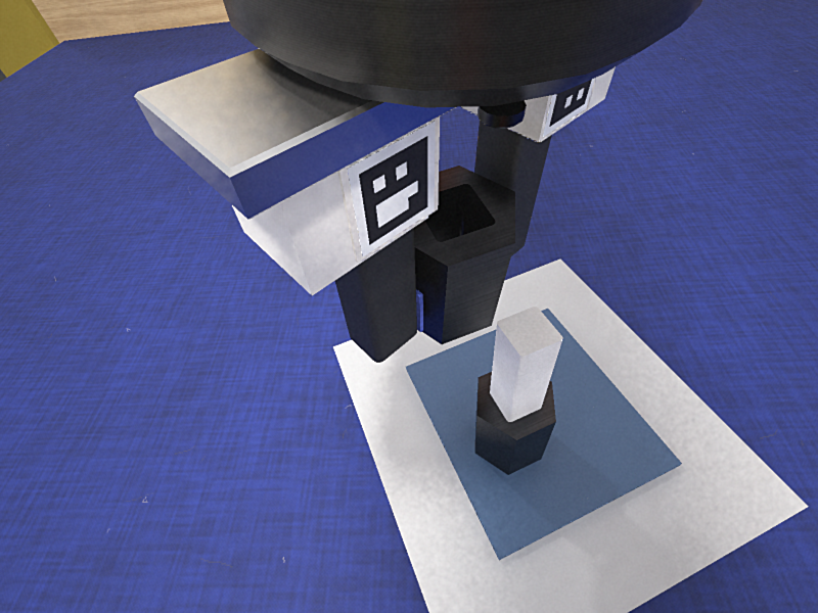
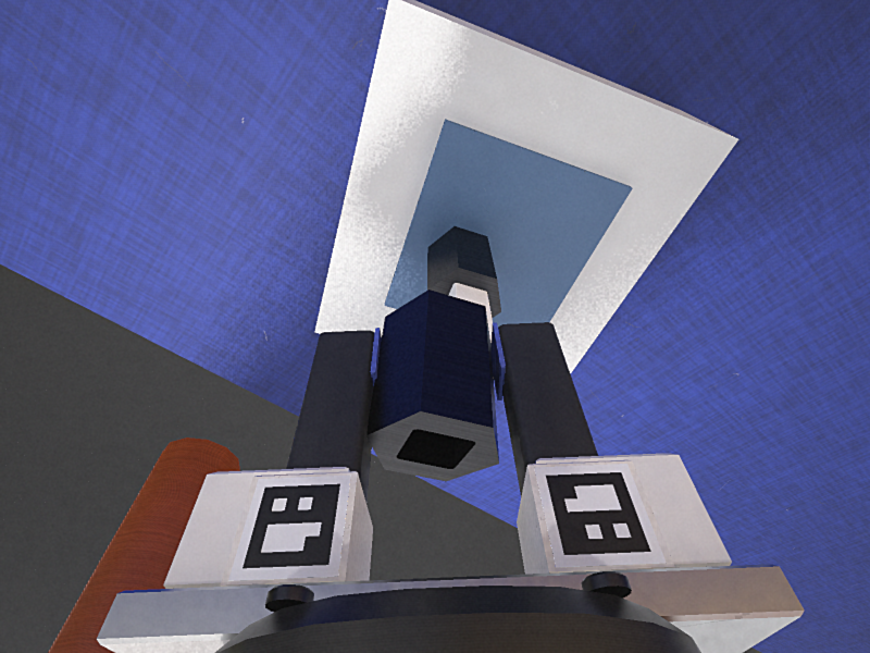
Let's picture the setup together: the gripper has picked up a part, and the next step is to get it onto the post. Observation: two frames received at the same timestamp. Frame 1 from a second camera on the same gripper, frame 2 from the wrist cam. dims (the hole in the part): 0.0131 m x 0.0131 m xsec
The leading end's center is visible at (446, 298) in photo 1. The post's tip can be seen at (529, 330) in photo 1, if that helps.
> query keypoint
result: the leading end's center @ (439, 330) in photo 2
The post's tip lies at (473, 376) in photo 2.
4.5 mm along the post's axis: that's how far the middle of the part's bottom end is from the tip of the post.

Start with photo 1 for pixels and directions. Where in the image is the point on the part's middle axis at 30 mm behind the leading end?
(453, 222)
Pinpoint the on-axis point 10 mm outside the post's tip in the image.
(534, 306)
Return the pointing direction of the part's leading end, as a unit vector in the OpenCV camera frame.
[0.03, 0.54, 0.84]
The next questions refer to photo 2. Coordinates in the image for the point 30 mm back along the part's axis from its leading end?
(435, 436)
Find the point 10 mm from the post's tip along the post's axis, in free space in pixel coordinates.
(475, 402)
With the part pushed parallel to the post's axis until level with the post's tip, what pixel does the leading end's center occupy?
(439, 319)
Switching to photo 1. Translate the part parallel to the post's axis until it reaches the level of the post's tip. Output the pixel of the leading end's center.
(447, 309)
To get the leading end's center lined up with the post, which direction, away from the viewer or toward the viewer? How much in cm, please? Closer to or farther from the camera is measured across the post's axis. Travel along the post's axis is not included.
toward, 0.51 cm
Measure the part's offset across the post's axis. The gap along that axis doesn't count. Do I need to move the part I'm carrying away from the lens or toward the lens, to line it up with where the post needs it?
I need to move it toward the lens.
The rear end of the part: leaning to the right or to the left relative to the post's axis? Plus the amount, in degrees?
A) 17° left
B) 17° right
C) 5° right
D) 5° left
C
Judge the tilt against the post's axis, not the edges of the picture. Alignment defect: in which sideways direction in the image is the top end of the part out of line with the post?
Right
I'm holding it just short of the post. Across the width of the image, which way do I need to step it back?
To the right.
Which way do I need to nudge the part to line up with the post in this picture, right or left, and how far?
Right, 22.4 mm
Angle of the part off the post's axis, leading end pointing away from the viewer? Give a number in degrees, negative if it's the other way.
7
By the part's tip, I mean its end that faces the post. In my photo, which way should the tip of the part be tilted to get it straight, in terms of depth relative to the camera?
Toward the camera
